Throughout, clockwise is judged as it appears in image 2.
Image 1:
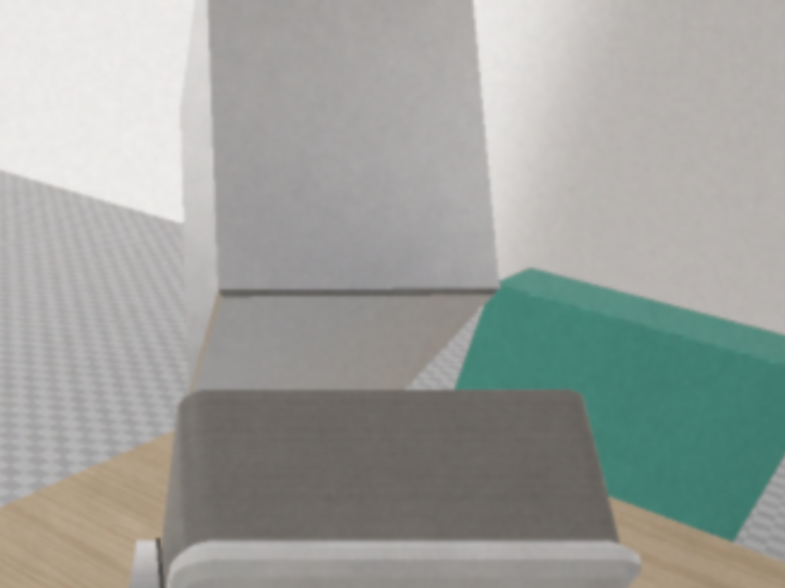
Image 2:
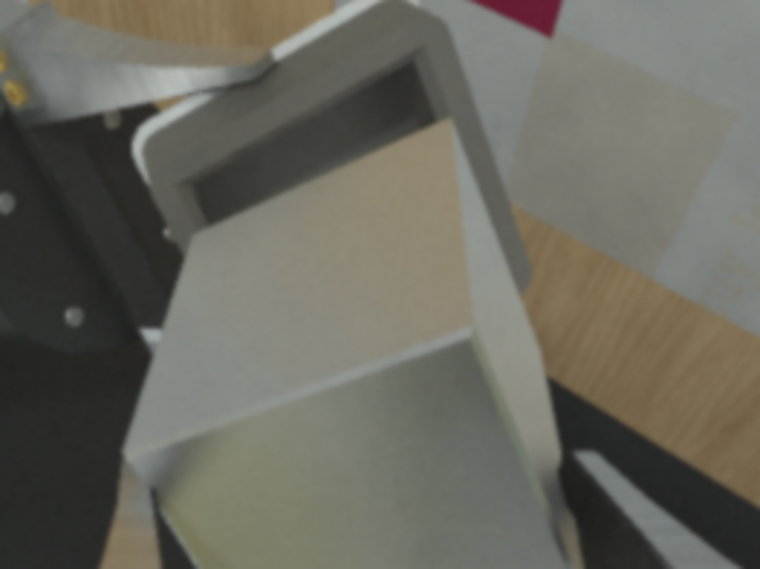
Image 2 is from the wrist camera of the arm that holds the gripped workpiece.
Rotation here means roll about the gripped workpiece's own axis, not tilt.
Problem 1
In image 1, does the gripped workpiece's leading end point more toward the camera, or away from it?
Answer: Toward
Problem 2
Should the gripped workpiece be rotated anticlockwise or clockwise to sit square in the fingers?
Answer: Clockwise
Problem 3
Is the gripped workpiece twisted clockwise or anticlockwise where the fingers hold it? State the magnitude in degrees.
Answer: Anticlockwise, 31 degrees
